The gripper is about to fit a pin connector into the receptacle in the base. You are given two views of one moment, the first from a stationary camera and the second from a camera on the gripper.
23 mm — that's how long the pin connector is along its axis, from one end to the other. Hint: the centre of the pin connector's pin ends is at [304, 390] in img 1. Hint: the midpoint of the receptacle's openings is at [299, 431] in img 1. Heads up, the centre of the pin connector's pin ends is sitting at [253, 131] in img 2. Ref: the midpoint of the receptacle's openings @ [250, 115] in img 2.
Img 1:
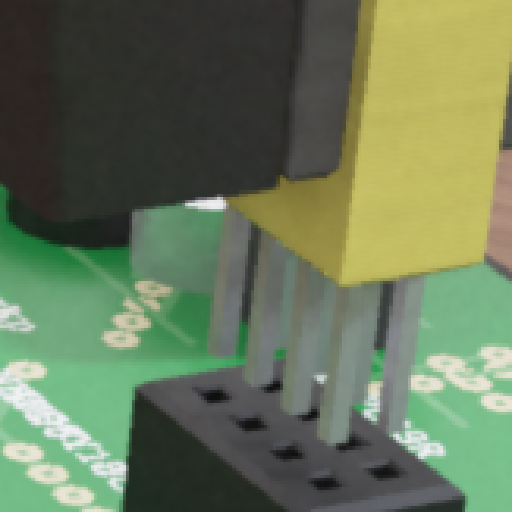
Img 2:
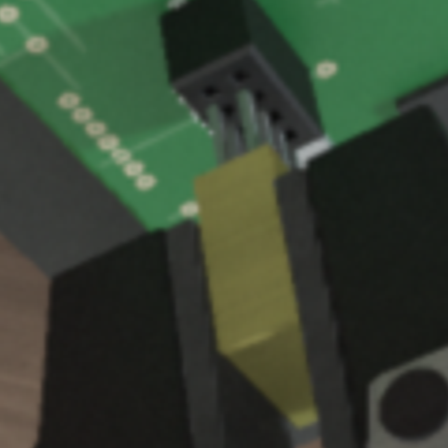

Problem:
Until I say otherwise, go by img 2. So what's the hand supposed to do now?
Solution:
It's lined up and straight, so slide it straight in.
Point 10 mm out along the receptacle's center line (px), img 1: [329, 185]
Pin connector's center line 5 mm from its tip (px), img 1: [320, 268]
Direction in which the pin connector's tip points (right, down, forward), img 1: [-0.07, 0.90, 0.42]
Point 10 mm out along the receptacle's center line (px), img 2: [269, 215]
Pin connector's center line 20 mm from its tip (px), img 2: [294, 347]
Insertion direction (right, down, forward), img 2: [0.00, -0.78, 0.63]
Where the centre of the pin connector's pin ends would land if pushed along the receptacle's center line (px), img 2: [250, 115]
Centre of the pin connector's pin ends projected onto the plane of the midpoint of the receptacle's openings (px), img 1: [299, 431]

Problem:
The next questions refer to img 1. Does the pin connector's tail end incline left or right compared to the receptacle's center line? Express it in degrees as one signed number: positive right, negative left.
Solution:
0
